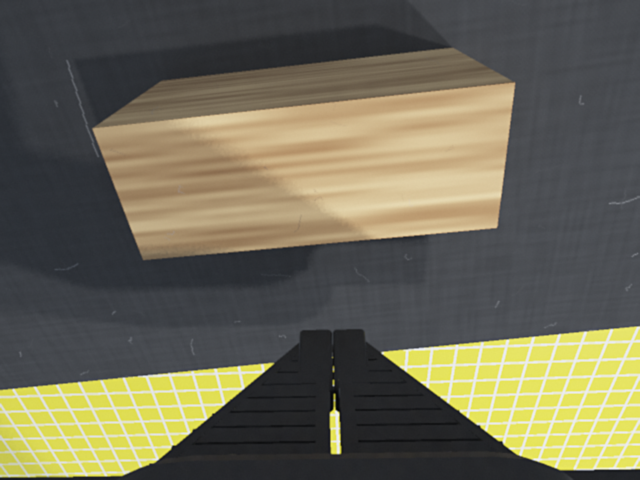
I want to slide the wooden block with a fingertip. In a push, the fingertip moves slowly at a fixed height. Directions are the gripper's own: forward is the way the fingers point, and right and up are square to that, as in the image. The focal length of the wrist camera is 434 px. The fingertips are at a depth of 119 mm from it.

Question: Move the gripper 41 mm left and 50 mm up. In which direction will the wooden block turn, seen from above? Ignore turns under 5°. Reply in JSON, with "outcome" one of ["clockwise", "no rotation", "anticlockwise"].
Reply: {"outcome": "clockwise"}

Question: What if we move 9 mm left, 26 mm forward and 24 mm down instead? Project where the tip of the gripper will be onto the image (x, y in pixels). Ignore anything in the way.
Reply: (305, 337)

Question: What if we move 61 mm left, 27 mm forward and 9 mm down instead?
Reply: (149, 305)
